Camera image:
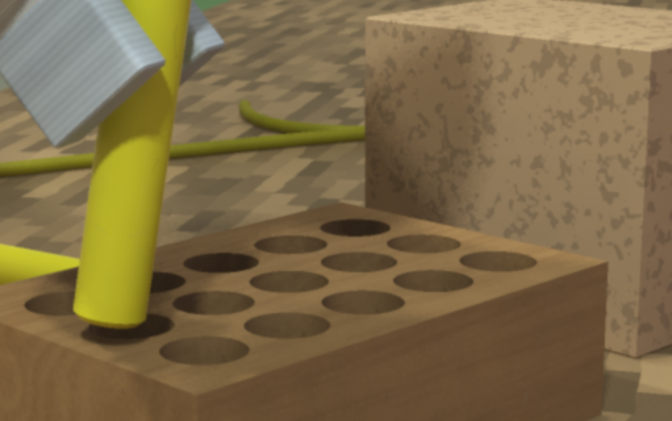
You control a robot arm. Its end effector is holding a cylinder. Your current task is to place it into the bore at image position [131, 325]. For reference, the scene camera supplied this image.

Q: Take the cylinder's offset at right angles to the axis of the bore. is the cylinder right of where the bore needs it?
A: no
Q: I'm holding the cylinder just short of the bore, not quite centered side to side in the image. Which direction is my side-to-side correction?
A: Rightward.
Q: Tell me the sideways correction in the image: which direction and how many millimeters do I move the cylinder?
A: Right, 4.3 mm
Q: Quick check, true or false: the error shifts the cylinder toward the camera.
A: True
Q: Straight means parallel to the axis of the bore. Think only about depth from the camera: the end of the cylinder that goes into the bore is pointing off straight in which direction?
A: Toward the camera
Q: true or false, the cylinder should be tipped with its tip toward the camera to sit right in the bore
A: false
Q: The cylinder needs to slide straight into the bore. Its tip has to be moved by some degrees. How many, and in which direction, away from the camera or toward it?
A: 3 degrees, away from the camera.
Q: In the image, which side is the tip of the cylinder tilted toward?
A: Left
